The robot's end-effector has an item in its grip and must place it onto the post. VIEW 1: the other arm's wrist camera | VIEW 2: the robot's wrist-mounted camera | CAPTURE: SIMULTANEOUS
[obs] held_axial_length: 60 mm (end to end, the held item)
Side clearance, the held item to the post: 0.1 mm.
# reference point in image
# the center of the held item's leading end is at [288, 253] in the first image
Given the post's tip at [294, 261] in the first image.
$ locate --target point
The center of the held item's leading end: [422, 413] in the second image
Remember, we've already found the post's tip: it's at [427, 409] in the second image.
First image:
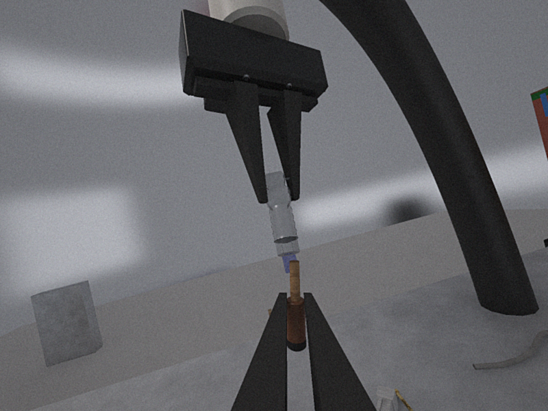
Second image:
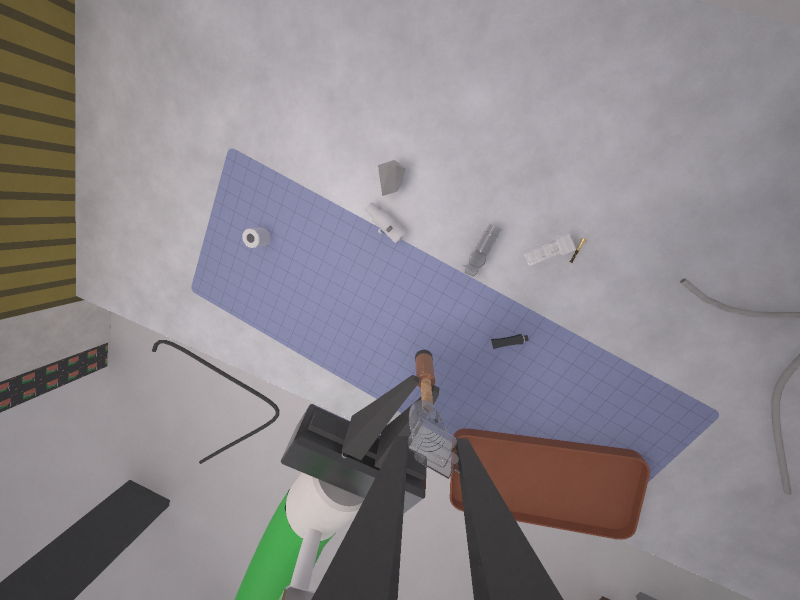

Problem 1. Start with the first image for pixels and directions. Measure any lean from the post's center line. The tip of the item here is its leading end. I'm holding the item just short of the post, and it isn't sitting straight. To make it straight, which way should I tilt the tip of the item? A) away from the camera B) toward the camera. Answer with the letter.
A
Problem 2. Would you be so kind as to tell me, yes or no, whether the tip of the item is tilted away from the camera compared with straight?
No
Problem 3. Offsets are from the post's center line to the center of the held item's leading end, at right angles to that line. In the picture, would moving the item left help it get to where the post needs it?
No
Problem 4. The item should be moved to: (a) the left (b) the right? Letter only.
b
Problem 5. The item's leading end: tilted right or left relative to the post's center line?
Right
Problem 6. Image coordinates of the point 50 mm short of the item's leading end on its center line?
[275, 186]
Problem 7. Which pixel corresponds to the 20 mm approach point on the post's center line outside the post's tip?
[293, 230]
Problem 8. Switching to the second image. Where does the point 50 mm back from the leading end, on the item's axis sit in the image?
[434, 451]
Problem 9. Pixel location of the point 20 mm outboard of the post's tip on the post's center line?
[430, 435]
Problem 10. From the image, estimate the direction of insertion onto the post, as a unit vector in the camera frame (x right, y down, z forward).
[0.04, -0.38, 0.93]
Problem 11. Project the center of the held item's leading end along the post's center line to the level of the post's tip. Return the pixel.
[422, 406]
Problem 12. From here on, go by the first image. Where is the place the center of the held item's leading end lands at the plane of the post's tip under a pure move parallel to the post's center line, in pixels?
[288, 261]
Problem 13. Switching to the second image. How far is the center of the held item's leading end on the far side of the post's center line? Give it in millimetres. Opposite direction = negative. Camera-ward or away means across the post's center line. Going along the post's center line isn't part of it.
-1.6
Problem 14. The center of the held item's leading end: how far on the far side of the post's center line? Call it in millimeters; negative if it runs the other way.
-1.6
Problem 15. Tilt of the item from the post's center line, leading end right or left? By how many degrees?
Left, 5 degrees
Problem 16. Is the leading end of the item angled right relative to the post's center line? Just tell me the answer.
No
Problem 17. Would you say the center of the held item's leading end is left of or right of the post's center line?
Left
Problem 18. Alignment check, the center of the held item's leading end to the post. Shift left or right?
Right
